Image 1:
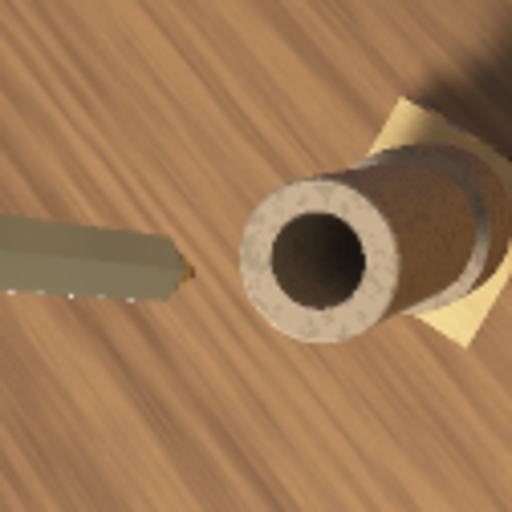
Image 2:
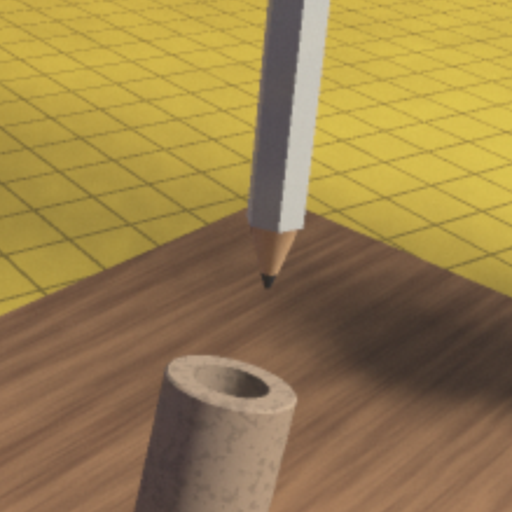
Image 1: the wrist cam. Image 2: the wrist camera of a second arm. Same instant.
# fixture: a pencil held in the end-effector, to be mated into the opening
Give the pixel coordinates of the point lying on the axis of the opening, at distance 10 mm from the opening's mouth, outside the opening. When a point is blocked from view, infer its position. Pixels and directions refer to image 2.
[245, 319]

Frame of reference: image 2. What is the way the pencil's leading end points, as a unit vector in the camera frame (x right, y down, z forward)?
[-0.04, 0.93, 0.36]

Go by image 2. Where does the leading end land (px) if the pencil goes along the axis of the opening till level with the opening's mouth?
[238, 406]

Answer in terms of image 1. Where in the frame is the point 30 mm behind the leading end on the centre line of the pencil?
[56, 258]

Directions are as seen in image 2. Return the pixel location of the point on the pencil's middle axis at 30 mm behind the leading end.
[290, 72]

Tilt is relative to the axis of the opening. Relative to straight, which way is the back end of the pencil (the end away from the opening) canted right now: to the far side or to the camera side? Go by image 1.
Far side

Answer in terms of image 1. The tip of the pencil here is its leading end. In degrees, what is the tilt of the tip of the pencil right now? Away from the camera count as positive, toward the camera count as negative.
-3.2°

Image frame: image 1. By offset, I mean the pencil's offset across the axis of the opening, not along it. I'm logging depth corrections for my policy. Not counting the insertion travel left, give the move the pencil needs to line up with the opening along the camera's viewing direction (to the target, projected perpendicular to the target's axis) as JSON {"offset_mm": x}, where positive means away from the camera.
{"offset_mm": -8.8}

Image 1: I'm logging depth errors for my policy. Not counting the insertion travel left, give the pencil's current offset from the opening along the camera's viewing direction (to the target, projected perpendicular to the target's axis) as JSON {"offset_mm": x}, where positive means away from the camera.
{"offset_mm": 8.8}

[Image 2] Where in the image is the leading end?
[267, 288]

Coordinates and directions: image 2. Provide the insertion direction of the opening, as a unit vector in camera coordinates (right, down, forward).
[-0.18, 0.95, 0.26]

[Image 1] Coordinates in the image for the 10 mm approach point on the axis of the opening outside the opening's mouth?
[292, 268]

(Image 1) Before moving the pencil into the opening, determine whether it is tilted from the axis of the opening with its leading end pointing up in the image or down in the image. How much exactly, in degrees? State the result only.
Down, 9.7 degrees

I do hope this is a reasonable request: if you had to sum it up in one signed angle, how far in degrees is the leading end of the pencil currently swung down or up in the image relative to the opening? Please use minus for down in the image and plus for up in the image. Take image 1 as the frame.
-9.7°

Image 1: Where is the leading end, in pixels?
[192, 272]

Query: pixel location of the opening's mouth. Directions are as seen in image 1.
[317, 260]

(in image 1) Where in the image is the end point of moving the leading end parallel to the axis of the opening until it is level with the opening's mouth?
[244, 257]

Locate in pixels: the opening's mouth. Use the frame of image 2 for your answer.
[231, 381]

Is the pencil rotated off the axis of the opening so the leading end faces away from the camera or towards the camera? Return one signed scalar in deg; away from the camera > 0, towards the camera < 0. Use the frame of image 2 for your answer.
7.7

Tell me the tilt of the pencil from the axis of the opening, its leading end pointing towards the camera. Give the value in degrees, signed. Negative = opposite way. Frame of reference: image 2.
-7.7
